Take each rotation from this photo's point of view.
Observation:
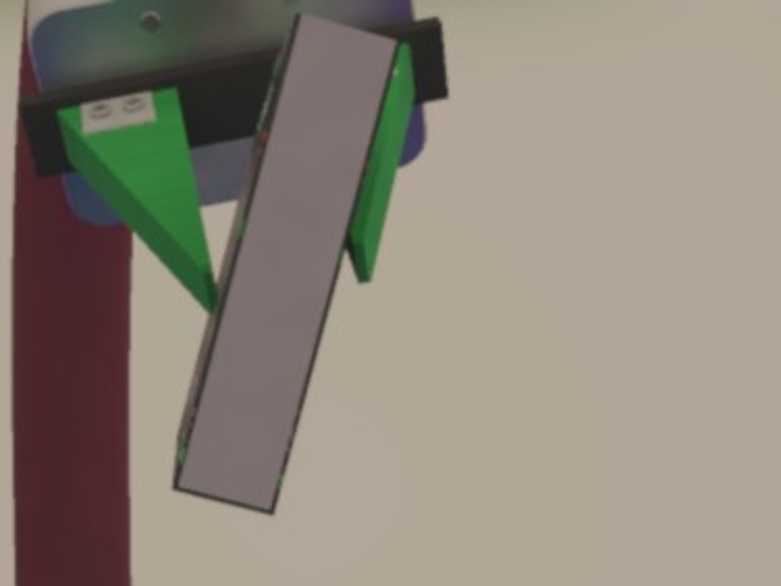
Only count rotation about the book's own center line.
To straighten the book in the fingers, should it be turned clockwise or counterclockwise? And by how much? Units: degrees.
counterclockwise, 26.2°
